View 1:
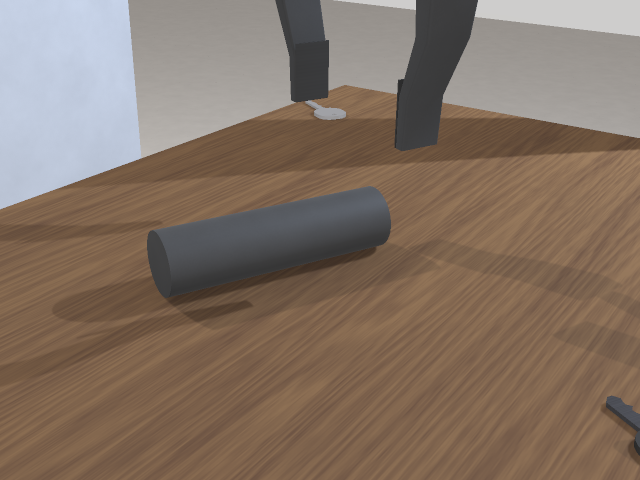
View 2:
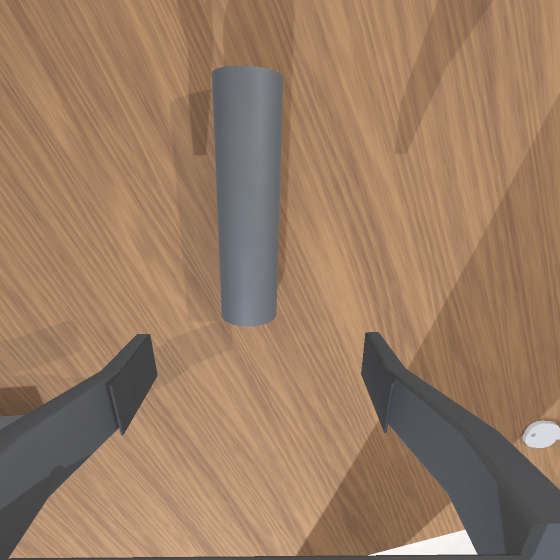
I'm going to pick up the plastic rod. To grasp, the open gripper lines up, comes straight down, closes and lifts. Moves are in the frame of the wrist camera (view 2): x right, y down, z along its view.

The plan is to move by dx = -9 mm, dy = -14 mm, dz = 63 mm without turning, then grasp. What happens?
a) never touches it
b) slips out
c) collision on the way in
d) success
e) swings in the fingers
d

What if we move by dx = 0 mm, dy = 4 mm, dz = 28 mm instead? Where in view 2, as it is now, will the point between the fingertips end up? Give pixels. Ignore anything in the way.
[262, 350]

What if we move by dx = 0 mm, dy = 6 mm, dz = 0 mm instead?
[258, 367]
